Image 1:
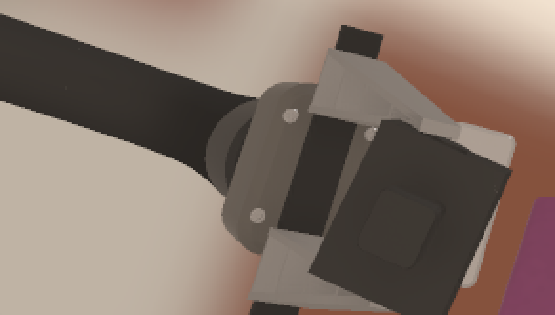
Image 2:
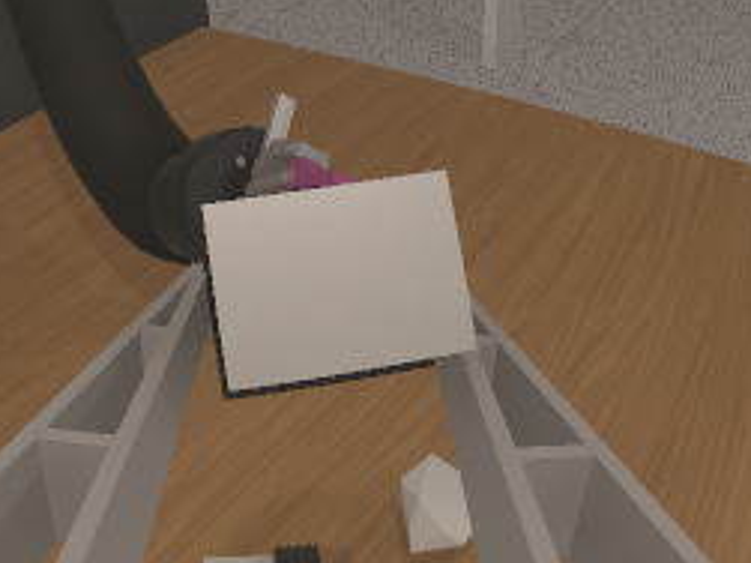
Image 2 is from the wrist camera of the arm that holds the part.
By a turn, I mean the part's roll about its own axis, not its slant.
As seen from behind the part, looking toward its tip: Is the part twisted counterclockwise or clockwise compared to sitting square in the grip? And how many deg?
Counterclockwise, 10.7 degrees
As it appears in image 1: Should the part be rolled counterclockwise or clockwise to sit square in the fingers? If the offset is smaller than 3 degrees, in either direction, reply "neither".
Counterclockwise
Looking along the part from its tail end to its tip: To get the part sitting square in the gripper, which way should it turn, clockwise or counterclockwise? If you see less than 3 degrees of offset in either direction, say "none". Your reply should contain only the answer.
Clockwise
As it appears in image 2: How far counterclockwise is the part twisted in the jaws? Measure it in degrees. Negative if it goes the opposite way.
10.7
